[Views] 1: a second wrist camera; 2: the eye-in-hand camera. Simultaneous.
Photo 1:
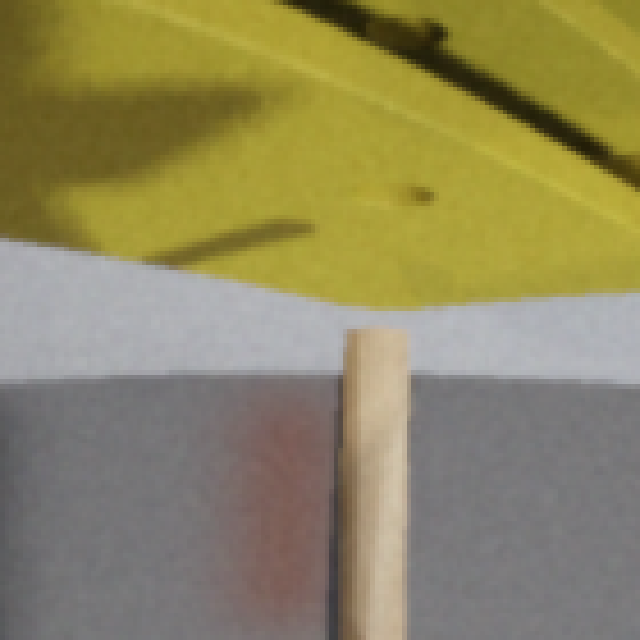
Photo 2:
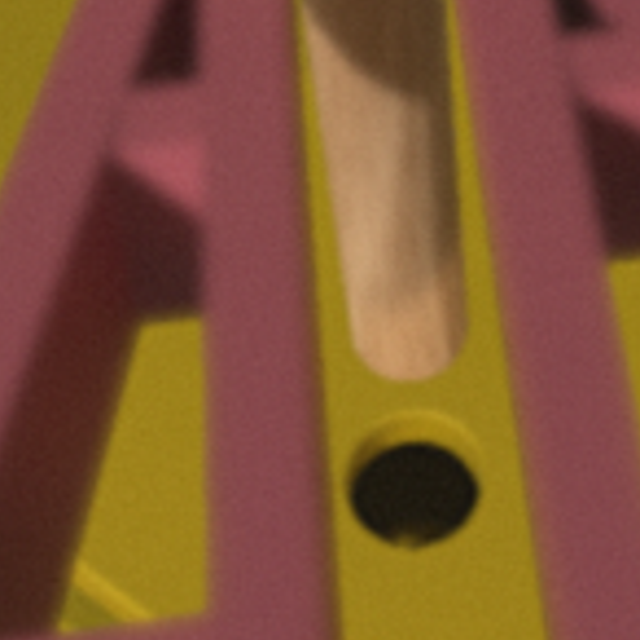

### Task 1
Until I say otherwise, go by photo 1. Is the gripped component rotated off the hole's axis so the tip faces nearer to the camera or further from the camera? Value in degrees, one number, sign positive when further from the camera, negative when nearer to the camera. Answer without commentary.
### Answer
-1
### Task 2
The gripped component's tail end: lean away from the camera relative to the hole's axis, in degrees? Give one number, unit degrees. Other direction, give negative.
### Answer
1
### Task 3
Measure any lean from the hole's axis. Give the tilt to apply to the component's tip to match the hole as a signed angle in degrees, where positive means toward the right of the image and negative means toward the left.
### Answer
+2°
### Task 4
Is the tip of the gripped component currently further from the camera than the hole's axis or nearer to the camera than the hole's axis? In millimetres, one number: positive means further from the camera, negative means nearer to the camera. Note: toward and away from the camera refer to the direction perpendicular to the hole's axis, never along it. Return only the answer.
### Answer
4
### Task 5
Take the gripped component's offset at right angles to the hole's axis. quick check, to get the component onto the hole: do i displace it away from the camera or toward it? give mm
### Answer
toward the camera, 4 mm
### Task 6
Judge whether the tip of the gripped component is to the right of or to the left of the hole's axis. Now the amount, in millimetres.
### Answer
0 mm
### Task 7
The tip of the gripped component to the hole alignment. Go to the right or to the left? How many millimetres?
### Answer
0 mm
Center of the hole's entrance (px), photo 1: (391, 196)
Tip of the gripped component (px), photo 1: (377, 332)
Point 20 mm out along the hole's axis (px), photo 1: (377, 392)
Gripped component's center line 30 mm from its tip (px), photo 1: (372, 628)
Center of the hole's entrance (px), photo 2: (415, 477)
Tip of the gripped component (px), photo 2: (410, 326)
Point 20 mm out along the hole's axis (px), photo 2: (413, 341)
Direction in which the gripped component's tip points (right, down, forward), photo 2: [-0.03, 0.59, 0.81]
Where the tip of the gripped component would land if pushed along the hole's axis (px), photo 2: (411, 417)
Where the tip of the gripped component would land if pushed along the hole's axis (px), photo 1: (386, 206)
